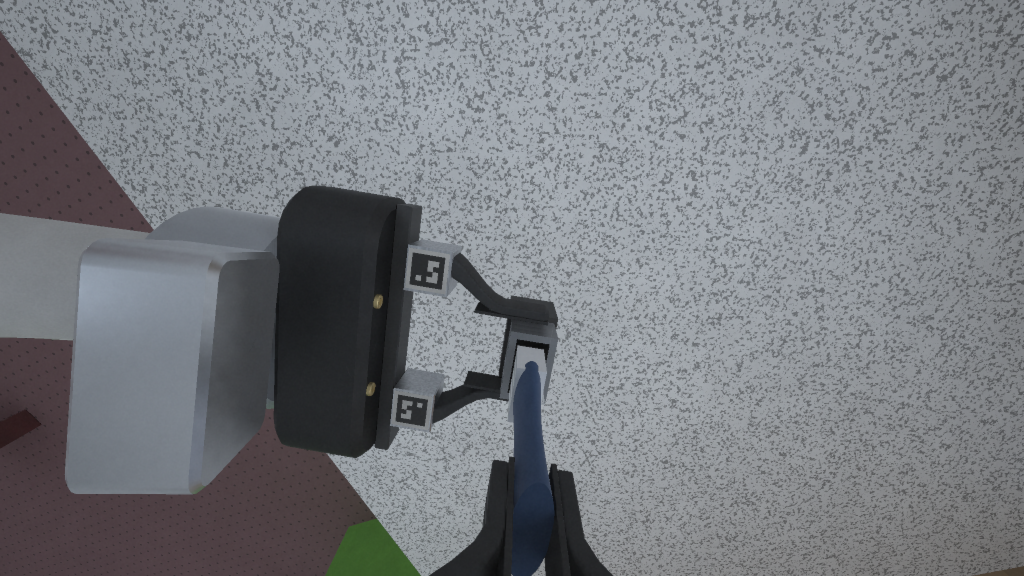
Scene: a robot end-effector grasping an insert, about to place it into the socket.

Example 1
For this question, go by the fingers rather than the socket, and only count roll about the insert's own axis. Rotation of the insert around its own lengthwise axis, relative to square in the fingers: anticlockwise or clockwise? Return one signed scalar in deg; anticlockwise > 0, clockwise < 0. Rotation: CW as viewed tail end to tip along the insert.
0
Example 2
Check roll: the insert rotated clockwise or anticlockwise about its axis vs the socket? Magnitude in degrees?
0 deg
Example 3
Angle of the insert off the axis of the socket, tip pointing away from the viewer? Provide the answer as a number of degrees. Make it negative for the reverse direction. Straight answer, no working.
0
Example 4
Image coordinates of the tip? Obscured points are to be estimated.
(526, 370)
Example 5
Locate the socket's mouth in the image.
(528, 369)
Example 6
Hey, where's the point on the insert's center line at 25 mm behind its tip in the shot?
(527, 407)
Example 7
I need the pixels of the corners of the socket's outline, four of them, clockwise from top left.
(516, 339), (549, 344), (539, 398), (507, 393)
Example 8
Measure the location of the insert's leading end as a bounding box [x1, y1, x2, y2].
[510, 345, 542, 394]
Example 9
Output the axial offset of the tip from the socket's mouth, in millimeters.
1
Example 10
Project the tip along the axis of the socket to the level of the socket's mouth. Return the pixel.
(526, 369)
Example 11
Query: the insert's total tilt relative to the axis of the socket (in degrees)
0
